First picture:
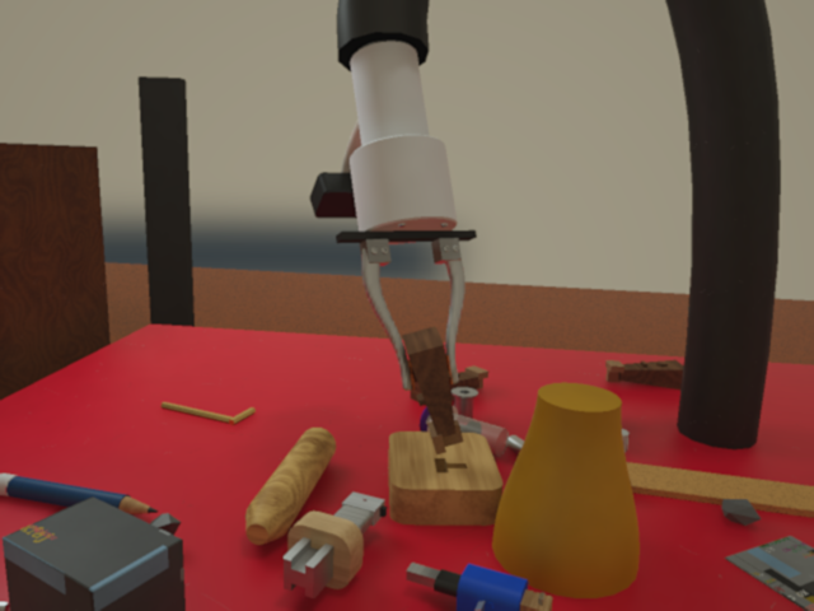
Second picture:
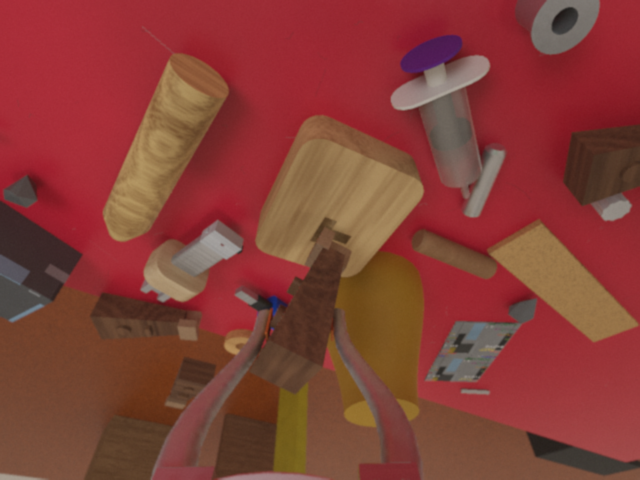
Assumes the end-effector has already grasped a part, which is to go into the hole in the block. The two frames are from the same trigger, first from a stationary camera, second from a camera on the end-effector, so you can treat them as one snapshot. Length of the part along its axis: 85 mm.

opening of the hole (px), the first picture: [451, 465]
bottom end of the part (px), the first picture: [448, 443]
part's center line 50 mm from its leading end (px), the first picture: [433, 383]
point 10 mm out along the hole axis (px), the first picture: [451, 453]
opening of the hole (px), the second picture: [333, 234]
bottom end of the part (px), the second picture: [334, 245]
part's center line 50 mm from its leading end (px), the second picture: [307, 309]
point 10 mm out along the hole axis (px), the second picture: [333, 245]
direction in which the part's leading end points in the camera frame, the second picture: [0.29, -0.65, 0.70]
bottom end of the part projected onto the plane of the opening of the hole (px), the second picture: [333, 229]
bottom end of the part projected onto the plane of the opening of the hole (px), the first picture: [447, 462]
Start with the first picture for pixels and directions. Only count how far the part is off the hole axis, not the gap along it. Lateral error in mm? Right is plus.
-2.8 mm
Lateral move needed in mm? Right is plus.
2.8 mm
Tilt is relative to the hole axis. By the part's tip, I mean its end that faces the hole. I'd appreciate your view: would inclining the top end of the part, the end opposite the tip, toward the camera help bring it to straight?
No
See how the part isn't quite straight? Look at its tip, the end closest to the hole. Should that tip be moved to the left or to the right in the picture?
Left
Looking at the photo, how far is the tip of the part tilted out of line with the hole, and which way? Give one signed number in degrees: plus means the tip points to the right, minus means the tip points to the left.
15.1°
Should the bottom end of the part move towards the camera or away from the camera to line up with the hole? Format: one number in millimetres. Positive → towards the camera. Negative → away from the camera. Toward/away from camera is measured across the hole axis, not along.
4.3
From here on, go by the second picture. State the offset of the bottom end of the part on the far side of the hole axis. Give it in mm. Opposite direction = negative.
-5.1
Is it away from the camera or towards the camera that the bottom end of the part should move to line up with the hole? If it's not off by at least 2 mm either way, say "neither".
away
